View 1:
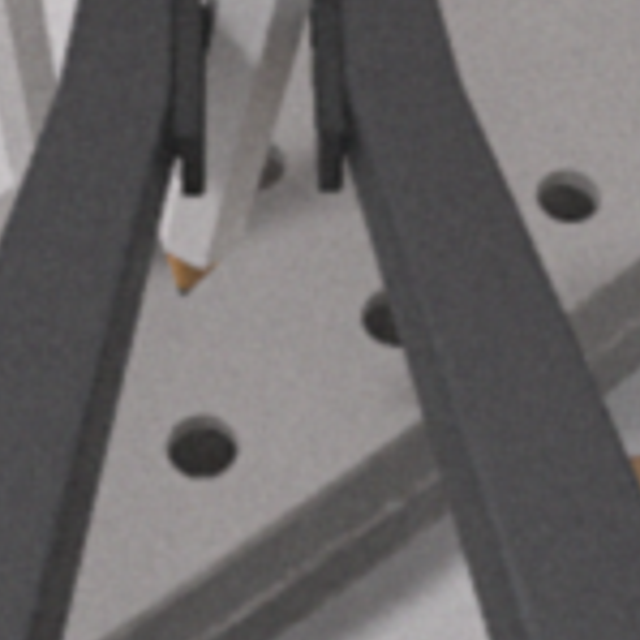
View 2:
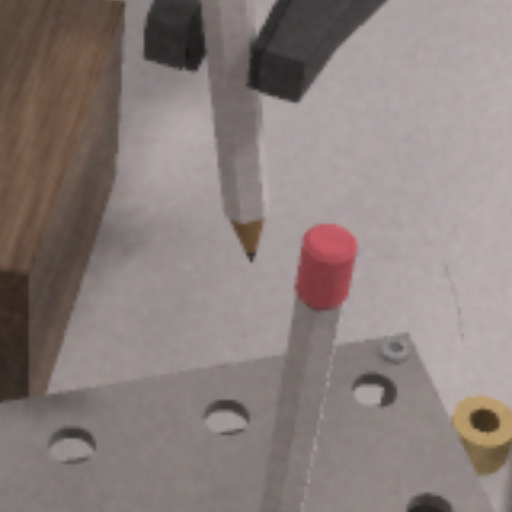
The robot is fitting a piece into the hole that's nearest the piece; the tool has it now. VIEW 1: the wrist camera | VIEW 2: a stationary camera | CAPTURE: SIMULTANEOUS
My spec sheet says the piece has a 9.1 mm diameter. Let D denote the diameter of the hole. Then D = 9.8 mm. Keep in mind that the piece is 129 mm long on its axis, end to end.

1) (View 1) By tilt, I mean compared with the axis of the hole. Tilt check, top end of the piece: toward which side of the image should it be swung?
Left

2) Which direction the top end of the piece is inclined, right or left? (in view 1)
It is inclined to the right.

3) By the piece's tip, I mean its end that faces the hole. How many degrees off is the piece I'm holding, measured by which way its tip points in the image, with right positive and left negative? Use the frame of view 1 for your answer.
-10°

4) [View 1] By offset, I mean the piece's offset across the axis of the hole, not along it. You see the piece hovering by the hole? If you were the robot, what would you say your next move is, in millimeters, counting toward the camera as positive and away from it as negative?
-2.7 mm

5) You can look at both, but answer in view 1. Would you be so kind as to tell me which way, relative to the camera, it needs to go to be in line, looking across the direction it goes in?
Away from the camera

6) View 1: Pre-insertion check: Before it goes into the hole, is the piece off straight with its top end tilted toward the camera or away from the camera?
Its top end is tilted 2° toward the camera.

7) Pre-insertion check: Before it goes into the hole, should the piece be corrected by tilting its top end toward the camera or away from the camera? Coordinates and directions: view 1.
Its top end should be tilted 2° away from the camera.

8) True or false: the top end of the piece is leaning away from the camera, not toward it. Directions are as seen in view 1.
False
